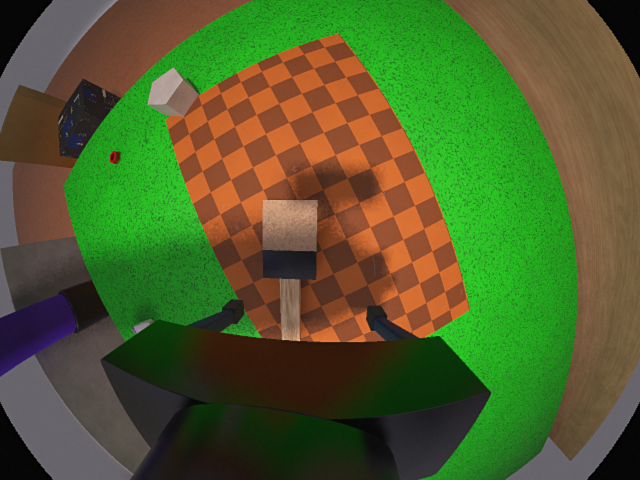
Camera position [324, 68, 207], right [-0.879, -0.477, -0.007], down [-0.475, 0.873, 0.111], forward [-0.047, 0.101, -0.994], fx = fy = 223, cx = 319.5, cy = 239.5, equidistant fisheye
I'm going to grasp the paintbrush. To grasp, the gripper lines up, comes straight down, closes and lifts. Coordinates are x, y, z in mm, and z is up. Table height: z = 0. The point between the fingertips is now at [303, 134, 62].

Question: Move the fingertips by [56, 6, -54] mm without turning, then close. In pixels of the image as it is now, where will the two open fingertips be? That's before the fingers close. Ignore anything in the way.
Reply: [211, 262] and [299, 267]

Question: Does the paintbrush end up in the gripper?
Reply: No

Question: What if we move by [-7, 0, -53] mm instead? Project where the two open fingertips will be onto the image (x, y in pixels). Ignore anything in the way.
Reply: [268, 289] and [362, 293]
